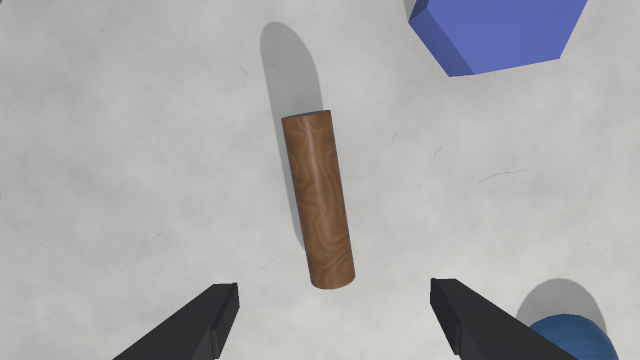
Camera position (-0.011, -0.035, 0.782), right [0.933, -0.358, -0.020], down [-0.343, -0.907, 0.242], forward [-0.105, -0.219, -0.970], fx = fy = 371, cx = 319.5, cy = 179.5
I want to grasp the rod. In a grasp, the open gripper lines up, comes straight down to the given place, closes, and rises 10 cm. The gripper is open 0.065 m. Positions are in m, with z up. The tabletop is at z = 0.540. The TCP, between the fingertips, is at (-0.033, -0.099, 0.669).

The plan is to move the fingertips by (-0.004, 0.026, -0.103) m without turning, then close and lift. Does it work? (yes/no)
no

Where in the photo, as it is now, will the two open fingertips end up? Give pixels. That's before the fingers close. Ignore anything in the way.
(255, 166) and (364, 163)

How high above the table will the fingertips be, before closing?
0.025 m
